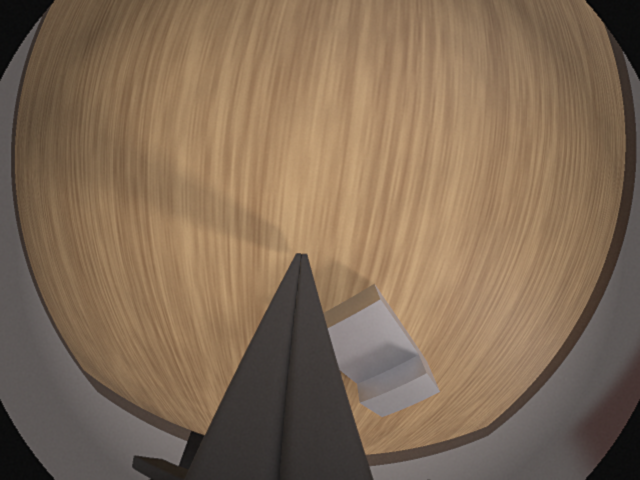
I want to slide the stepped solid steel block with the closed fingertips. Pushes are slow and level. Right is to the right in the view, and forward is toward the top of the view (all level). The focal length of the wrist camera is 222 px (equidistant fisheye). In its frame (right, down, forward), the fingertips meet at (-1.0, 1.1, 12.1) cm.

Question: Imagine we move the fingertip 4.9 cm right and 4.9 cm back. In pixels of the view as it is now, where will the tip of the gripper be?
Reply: (379, 324)

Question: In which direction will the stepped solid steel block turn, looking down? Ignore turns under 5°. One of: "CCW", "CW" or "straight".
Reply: CW
